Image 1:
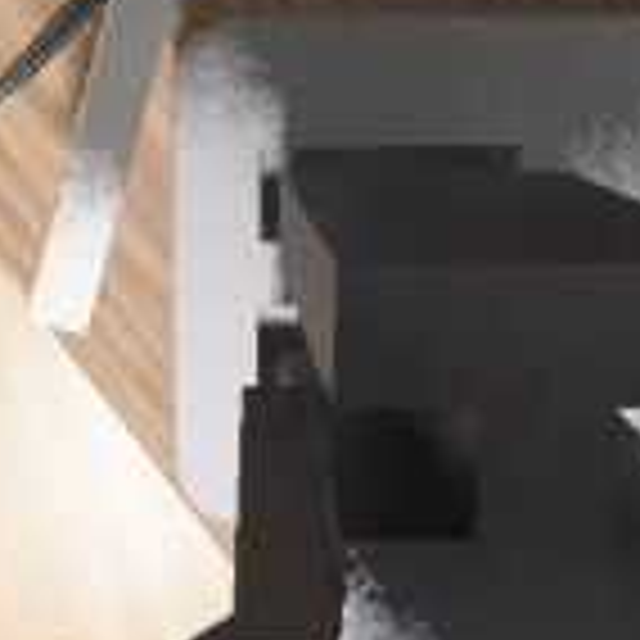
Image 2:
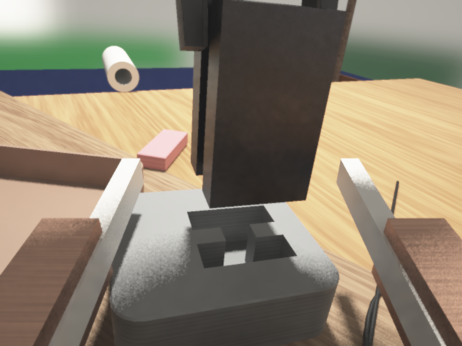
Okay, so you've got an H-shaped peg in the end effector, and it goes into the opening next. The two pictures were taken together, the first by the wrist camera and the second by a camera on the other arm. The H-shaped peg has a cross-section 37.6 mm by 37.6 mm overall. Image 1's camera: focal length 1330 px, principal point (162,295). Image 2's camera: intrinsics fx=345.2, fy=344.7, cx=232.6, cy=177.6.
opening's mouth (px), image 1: (385,274)
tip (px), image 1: (418,309)
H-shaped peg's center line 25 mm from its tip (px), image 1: (455,357)
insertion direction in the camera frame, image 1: [0.02, -0.21, 0.98]
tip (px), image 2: (244,180)
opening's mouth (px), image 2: (238,232)
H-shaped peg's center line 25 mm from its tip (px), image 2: (250,121)
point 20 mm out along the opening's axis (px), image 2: (242,193)
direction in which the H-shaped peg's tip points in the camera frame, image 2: [-0.09, 0.88, 0.47]
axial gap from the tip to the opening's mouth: 27.1 mm
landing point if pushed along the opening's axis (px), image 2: (237,233)
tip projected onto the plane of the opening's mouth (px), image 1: (388,270)

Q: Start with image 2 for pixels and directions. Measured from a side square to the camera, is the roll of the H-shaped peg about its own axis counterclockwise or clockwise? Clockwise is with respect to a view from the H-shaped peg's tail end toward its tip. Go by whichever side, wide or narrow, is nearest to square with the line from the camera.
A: counterclockwise

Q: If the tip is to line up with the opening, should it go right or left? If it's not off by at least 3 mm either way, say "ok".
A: ok

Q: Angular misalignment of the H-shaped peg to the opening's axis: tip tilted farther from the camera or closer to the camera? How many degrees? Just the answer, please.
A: 0 degrees

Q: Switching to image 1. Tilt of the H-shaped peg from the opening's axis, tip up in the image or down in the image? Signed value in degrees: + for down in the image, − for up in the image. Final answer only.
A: 0

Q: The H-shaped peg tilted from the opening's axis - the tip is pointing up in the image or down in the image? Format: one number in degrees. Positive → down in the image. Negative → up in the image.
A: 0
